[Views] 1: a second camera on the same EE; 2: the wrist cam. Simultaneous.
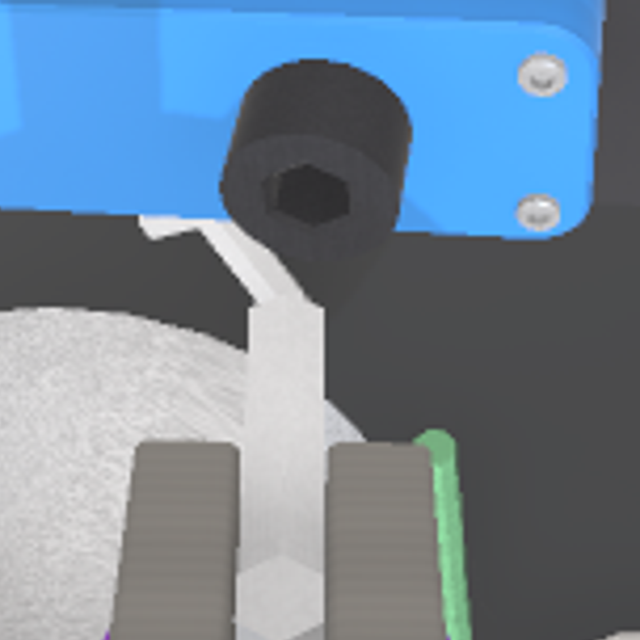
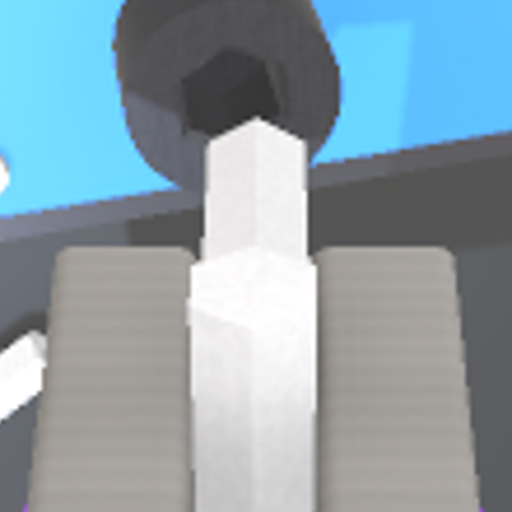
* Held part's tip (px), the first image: (287, 318)
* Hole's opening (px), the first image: (308, 200)
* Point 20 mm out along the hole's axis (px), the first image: (273, 356)
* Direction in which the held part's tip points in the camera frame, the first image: [0.00, -0.75, 0.66]
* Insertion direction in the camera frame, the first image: [0.15, -0.75, 0.64]
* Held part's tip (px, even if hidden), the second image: (256, 162)
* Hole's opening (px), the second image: (233, 101)
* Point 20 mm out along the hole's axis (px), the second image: (272, 228)
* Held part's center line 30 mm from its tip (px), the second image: (254, 413)
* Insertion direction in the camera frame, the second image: [-0.15, -0.57, 0.81]
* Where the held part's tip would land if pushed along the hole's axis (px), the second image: (231, 79)
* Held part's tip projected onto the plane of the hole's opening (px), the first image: (310, 214)

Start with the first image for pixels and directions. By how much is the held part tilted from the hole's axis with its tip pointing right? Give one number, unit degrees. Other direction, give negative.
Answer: -9

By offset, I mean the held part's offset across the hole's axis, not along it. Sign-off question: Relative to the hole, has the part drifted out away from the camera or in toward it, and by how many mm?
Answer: Out away from the camera, 2.0 mm

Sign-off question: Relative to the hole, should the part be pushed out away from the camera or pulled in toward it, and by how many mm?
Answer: In toward the camera, 2.0 mm

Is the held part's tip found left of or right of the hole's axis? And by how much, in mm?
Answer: Right, 0.5 mm

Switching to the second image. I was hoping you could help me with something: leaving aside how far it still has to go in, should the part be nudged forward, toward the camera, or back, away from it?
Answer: back

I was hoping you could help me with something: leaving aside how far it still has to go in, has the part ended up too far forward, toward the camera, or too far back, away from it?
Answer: forward
